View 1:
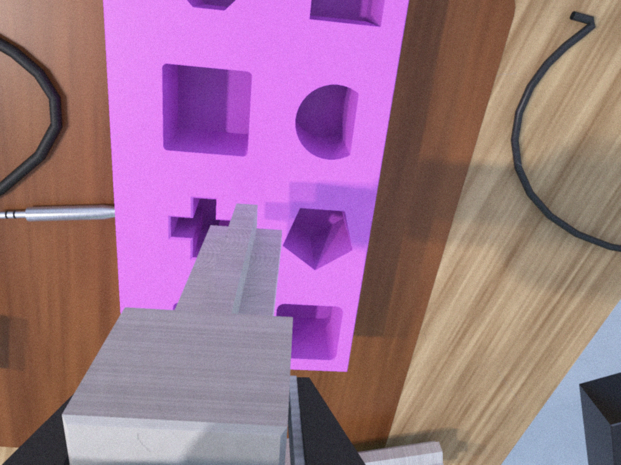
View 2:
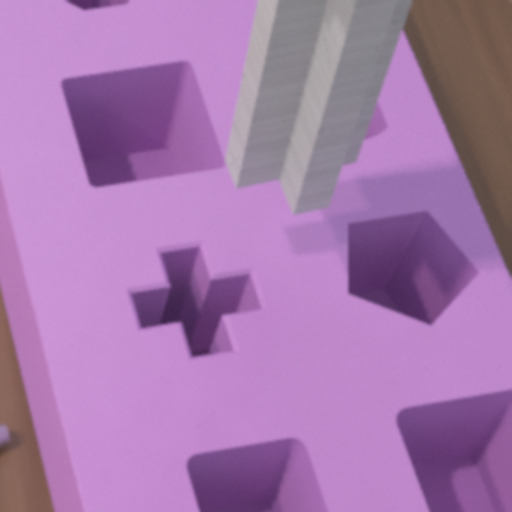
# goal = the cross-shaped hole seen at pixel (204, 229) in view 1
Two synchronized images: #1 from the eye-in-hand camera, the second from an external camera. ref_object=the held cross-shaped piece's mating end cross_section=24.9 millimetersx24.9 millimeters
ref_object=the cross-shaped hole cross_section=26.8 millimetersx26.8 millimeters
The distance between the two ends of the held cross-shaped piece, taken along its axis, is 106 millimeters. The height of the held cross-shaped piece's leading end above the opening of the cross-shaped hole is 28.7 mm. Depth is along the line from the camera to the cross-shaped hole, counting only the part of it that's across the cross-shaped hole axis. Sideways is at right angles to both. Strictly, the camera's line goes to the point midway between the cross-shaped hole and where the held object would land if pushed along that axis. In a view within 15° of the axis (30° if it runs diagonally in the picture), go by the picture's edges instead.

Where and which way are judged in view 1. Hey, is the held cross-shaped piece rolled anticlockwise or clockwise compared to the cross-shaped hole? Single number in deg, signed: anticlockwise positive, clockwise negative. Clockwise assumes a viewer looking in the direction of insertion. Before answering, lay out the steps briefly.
Across its tip, its midline runs from (210, 234) to (281, 239)
Matched to the cross-shaped hole, that would run from (210, 233) to (281, 240)
So it's rolled about 2° anticlockwise
Answer: 2

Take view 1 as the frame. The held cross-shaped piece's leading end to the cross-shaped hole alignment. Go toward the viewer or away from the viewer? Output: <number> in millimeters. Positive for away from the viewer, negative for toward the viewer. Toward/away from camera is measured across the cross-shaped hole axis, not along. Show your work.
View 1: tip at (246, 237), cross-shaped hole at (204, 229)
View 2: tip at (290, 161), cross-shaped hole at (196, 298)
Let g be the gap along the axis, d the offset away from view 1's camera, and s the offset to the right in view 1
s ≈ 15.9 mm
In view 1 it looks -1.6 mm out along the axis: 0.43 g + 0.9 d - 0.08 s = -1.6
In view 2 it looks 31.6 mm out along the axis: 0.54 g - 0.78 d + 0.31 s = 31.6
Solving: g = 28.9 mm, d = -14.2 mm
Answer: 14.2

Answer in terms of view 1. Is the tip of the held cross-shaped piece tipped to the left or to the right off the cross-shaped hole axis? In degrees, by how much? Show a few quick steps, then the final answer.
Tip at (246, 237)
50 mm back along its center line: (225, 316)
If it were straight, that would be at (237, 318)
The difference has a component of 11.5 px to the left
At about 3.8 px/mm, that's 11.5 / 3.8 = 3.0 mm
Its tail end leans asin(3.0 / 50) = 3° that way, so its tip points to the right
Answer: right, 3°

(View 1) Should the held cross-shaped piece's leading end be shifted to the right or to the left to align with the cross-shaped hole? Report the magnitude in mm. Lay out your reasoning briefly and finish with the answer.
Tip at (246, 237), cross-shaped hole at (204, 229)
Gap along the axis ≈ 28.7 mm
Pushed straight in, it lands at (249, 206)
Its miss has a component of 39.9 px to the right
Scale that way ≈ 2.51 px/mm
Offset = 39.9 / 2.51 = 15.9 mm
Answer: left, 15.9 mm
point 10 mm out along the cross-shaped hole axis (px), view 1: (200, 240)
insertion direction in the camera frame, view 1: [-0.06, -0.42, 0.90]
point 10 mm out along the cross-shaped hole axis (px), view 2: (204, 273)
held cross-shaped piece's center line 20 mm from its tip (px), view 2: (307, 97)
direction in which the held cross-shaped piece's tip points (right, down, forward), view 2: [0.06, 0.44, 0.90]
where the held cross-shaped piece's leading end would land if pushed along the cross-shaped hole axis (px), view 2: (261, 240)

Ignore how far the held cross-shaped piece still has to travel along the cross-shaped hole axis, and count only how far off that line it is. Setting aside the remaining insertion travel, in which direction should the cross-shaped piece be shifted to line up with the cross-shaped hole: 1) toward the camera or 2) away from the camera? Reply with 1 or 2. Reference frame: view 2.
1

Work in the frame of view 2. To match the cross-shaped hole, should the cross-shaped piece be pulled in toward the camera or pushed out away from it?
Pulled in
